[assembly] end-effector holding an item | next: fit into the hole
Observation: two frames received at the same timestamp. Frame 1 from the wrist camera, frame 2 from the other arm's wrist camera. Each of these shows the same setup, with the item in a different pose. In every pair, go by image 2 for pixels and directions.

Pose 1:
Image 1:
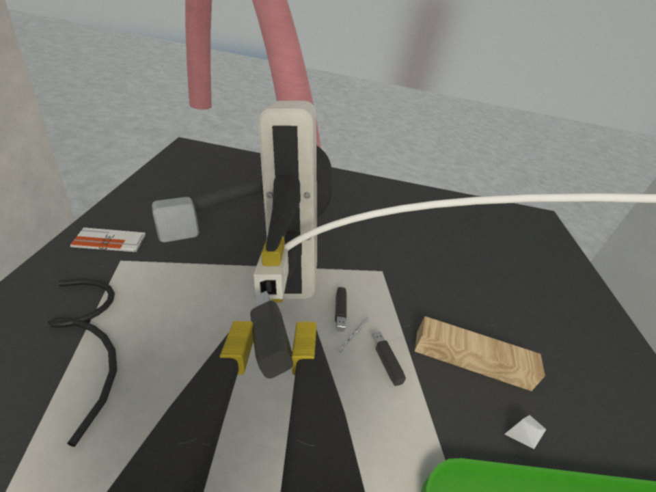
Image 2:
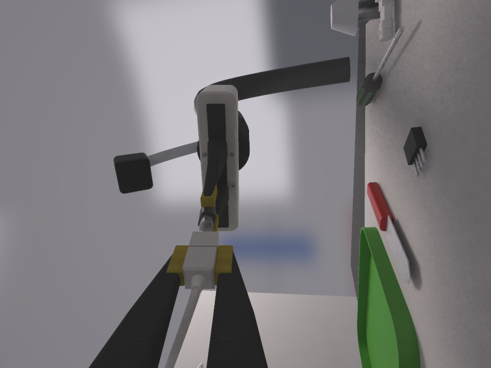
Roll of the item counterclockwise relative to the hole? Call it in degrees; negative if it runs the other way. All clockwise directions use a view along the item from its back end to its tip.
22
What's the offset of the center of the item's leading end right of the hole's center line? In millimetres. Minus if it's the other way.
-1.7
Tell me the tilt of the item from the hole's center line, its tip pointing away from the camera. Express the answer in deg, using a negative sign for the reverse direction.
-17
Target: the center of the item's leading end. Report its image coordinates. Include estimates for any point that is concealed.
x=206, y=226
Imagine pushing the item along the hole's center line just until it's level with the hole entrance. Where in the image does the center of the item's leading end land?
x=203, y=240

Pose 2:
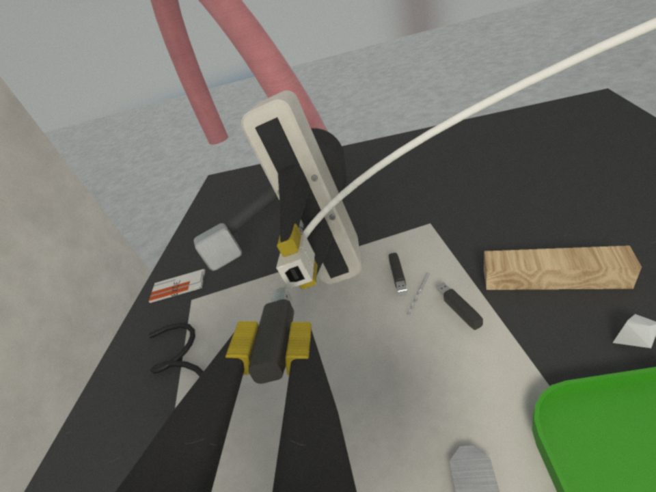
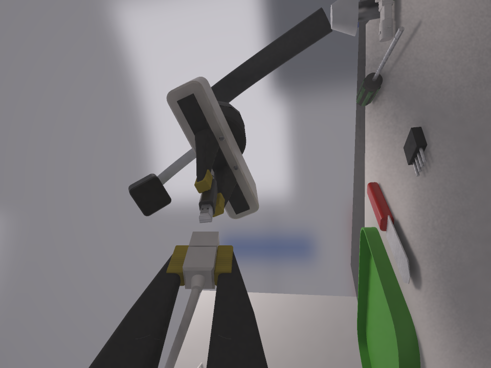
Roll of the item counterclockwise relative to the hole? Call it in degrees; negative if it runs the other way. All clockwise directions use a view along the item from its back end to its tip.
-4
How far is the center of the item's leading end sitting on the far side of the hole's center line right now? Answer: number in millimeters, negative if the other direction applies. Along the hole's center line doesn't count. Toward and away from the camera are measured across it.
-1.8
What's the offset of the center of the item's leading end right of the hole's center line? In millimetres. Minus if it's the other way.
-4.0
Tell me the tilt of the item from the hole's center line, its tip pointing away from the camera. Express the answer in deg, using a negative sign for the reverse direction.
-1
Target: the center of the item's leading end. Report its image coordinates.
x=205, y=218
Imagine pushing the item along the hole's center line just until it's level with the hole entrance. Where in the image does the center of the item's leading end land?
x=200, y=237

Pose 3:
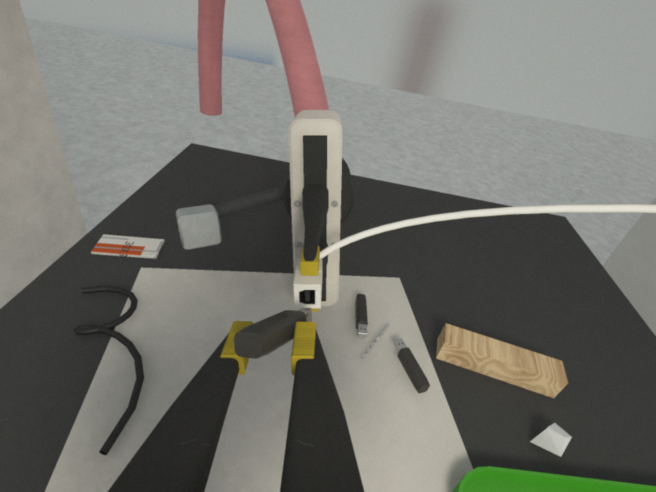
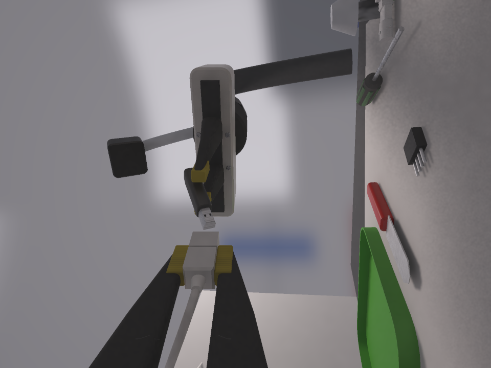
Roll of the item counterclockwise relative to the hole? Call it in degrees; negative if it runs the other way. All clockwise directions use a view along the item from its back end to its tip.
7
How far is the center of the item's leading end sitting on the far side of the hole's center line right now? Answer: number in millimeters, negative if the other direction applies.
-0.1
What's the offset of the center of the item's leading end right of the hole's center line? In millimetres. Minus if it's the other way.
0.0
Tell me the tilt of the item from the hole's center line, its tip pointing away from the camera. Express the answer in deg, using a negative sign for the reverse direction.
17
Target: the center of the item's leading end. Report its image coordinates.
x=209, y=225
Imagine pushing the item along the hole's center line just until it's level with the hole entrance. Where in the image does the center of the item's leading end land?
x=206, y=241

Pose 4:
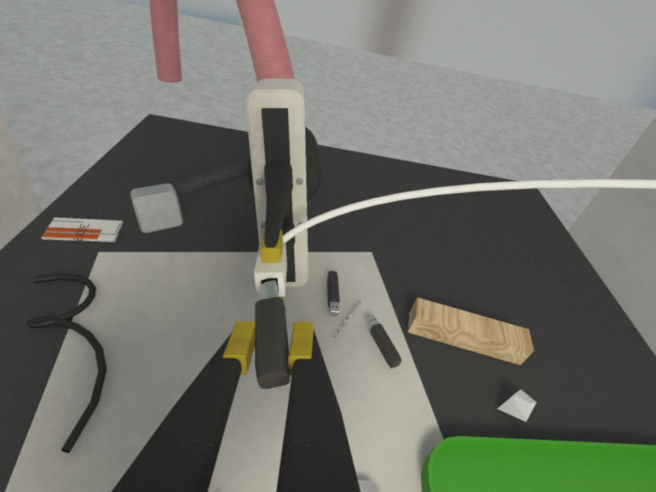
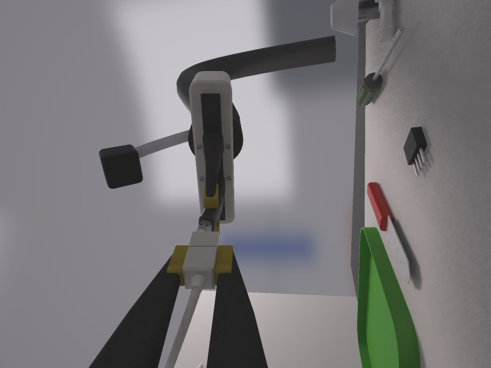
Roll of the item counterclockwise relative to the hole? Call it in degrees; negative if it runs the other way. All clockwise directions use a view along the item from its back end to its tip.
8
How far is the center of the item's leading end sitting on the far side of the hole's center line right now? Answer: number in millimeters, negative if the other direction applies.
1.6
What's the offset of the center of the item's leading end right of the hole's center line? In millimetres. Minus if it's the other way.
-3.9
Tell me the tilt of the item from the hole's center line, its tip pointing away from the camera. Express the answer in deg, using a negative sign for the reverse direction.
-4
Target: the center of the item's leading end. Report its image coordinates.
x=201, y=234
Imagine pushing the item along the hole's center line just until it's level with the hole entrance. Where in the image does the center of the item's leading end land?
x=199, y=242

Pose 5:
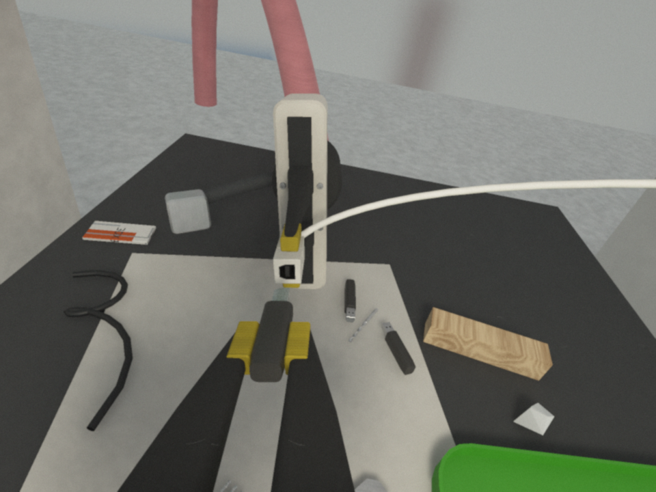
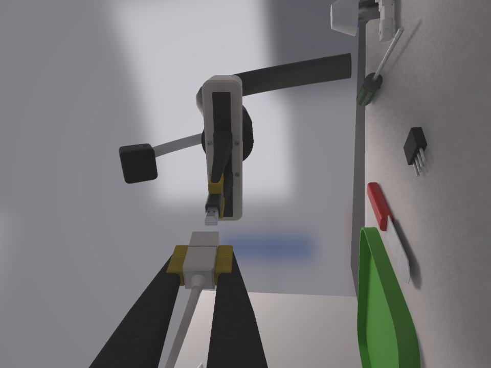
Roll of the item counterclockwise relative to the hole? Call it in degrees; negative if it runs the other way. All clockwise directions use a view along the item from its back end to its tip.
0
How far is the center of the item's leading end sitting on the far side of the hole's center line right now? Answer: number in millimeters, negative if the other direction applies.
0.0
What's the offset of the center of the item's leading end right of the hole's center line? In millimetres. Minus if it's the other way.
0.0
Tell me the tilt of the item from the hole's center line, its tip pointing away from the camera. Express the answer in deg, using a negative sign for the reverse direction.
0
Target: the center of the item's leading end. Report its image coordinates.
x=210, y=221
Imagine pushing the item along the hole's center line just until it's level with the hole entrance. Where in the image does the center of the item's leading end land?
x=206, y=241

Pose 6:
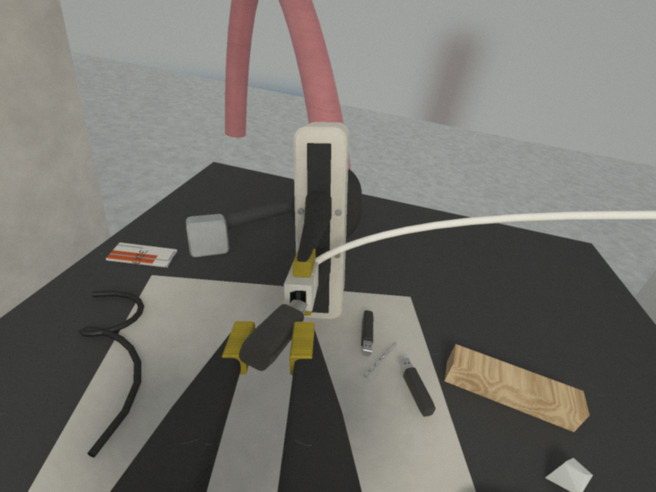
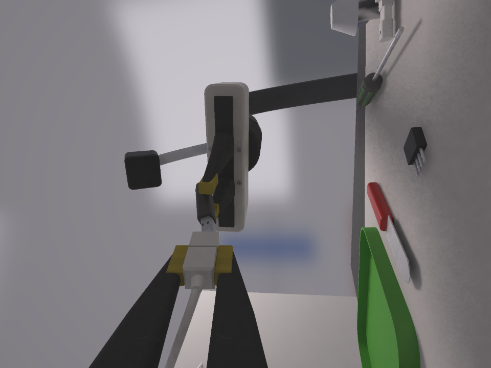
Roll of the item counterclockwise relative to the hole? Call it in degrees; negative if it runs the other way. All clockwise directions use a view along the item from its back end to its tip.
-19
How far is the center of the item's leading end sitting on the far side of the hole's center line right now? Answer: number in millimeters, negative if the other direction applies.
1.7
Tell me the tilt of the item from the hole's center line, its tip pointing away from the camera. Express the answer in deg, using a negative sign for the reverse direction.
7
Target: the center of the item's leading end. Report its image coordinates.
x=208, y=233
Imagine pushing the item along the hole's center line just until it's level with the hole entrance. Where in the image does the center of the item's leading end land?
x=206, y=243
